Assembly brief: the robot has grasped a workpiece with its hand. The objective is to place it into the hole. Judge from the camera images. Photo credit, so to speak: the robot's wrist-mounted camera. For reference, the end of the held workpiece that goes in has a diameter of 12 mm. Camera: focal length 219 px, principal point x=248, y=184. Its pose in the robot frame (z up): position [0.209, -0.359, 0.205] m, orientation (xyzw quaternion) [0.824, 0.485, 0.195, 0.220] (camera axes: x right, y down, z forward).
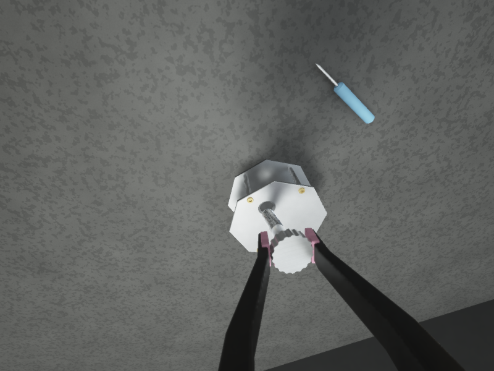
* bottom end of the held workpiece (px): x=267, y=214
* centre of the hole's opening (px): x=266, y=208
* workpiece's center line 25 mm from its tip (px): x=274, y=225
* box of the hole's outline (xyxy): [260, 202, 273, 213]
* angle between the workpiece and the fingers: 9°
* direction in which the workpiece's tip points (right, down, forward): [-0.16, -0.26, 0.95]
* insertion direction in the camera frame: [-0.11, -0.55, 0.83]
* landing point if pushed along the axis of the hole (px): x=267, y=212
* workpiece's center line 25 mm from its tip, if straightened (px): x=272, y=233
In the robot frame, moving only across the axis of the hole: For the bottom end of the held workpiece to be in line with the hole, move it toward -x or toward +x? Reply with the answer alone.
-x
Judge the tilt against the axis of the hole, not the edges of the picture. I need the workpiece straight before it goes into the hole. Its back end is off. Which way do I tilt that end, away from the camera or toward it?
Away from the camera.
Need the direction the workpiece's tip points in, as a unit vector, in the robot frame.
[0.25, -0.20, -0.95]
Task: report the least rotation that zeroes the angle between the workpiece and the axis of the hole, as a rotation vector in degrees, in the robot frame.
[11, 15, 0]
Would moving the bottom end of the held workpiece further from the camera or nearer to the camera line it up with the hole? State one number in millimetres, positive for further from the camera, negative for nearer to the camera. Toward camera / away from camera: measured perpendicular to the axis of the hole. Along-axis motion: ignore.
-5.3
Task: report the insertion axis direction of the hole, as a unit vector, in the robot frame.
[0.00, 0.00, -1.00]
